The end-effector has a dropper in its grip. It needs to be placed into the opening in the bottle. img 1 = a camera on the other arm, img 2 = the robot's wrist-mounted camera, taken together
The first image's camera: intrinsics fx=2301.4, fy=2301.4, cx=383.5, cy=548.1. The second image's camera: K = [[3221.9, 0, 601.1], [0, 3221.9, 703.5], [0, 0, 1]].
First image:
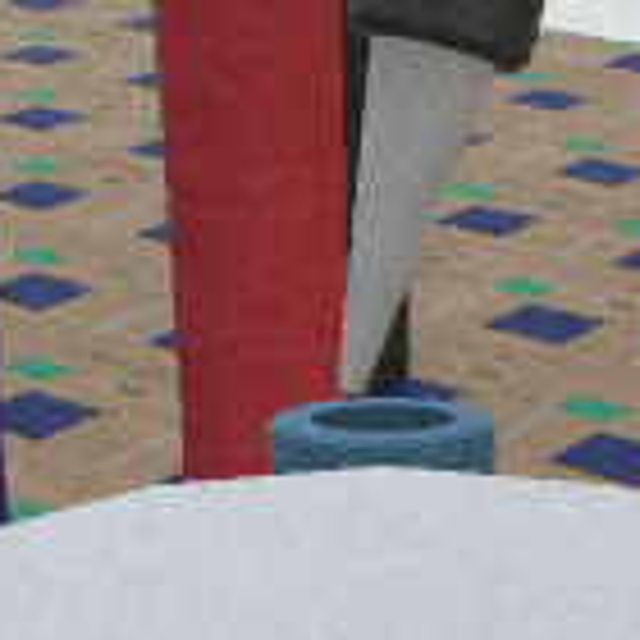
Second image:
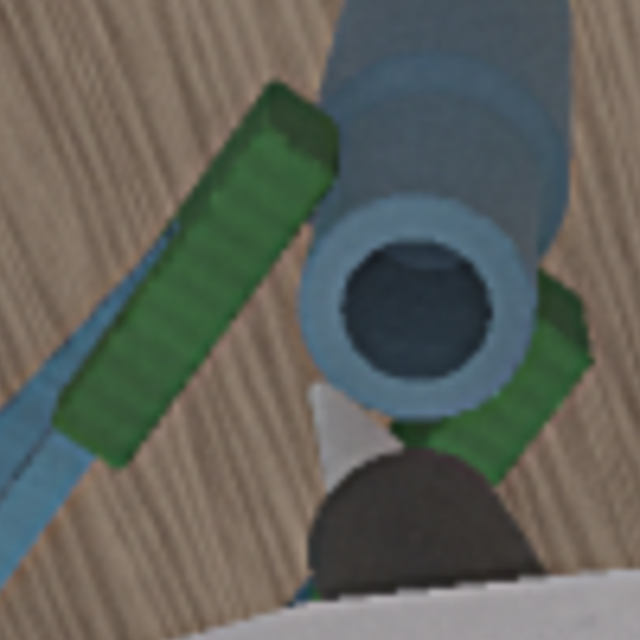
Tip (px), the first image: [349, 392]
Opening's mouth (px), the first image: [382, 418]
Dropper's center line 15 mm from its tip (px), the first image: [399, 192]
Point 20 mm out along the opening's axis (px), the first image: [380, 156]
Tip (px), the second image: [322, 392]
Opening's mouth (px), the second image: [416, 310]
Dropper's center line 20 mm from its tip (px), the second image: [385, 504]
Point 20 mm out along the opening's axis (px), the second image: [401, 411]
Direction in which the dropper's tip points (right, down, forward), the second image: [-0.29, -0.46, 0.84]
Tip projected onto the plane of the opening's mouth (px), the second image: [326, 375]
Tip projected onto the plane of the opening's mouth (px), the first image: [350, 439]
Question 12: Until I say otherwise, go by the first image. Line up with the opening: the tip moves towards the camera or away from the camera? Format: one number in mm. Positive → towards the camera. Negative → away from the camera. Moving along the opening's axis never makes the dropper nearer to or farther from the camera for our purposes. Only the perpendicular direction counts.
-8
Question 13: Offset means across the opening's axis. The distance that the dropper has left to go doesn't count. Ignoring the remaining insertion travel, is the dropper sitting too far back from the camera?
No.
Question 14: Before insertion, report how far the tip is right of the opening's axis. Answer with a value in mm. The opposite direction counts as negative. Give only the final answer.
-2
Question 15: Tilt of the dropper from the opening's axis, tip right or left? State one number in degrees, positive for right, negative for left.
-15
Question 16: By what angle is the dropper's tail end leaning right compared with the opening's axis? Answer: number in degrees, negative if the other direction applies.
+15
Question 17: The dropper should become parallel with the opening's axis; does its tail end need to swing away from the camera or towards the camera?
Towards
